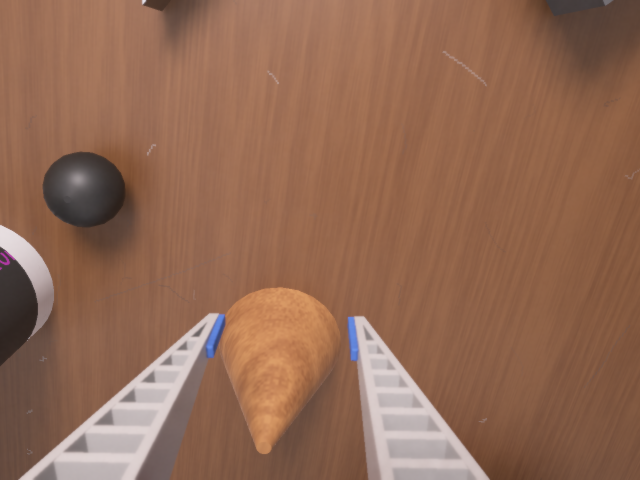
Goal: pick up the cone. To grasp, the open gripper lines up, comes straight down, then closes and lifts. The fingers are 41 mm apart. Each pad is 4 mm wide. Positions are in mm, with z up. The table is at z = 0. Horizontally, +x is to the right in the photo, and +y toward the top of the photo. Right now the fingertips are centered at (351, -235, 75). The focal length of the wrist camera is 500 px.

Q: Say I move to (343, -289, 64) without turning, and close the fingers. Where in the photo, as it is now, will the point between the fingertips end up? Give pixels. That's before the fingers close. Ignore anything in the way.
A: (270, 429)

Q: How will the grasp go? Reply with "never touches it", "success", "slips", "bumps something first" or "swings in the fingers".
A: success
